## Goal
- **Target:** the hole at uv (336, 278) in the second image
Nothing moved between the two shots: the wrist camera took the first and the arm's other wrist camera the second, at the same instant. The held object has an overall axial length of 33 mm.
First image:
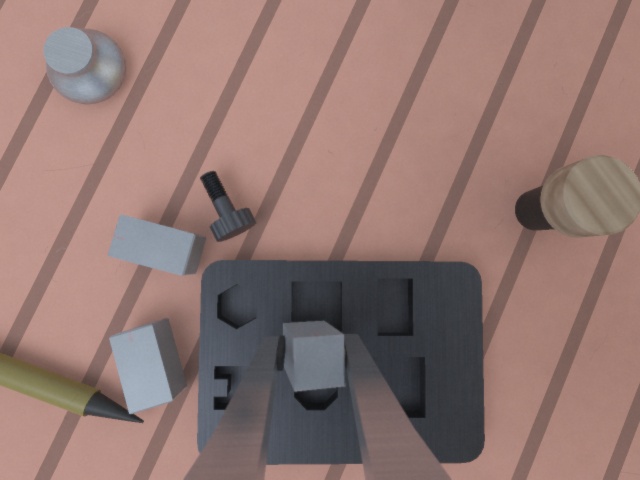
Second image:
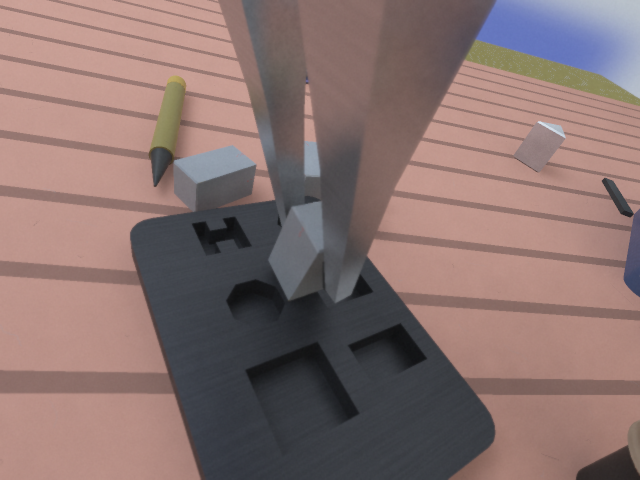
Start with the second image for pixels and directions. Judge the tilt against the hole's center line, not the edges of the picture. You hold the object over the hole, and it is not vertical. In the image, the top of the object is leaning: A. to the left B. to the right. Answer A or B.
B
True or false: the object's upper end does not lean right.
false
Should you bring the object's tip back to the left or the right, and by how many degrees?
The right, 8°
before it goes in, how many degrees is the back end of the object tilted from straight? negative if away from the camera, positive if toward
+7°
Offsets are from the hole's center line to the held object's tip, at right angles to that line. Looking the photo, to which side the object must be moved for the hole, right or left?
Right
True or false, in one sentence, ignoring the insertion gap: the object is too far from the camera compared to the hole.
False, it is not too far from the camera.
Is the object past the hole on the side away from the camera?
No
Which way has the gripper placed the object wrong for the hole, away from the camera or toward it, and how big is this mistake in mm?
Toward the camera, 7.2 mm.
